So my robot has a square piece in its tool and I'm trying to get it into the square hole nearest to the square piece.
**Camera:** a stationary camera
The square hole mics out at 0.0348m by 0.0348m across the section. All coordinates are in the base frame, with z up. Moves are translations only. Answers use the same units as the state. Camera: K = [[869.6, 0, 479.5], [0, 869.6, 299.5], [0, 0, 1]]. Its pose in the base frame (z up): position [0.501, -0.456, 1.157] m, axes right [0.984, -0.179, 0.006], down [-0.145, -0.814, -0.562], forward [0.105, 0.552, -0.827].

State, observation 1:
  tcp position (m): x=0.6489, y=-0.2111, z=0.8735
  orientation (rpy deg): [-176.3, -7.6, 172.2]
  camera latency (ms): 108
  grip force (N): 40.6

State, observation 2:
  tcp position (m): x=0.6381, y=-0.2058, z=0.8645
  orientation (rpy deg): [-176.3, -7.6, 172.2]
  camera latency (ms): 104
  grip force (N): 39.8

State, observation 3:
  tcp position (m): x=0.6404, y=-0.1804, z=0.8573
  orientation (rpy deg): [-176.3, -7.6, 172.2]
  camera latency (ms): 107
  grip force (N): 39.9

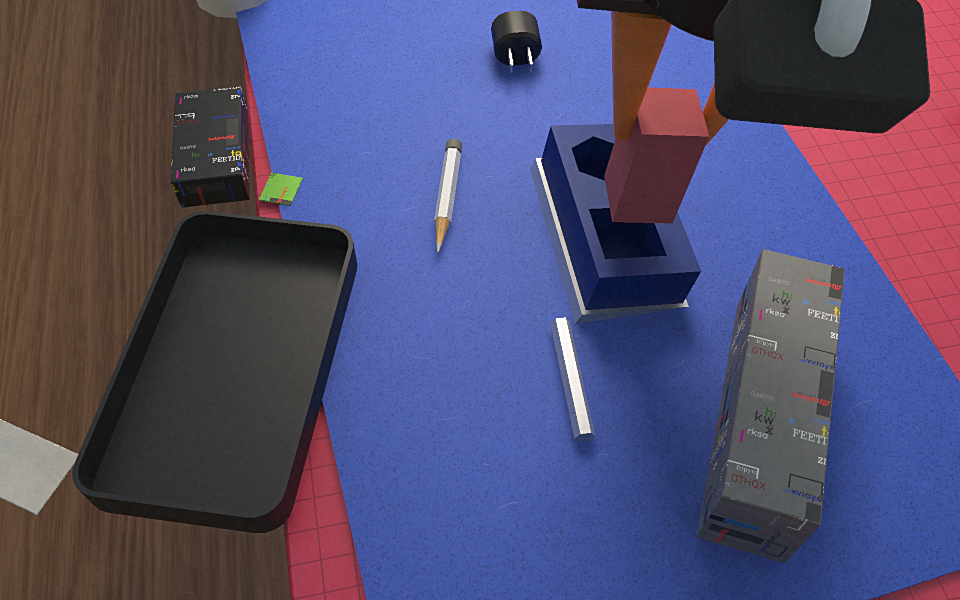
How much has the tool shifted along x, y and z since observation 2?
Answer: x=0.0023, y=0.0254, z=-0.0072

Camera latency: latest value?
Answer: 107 ms
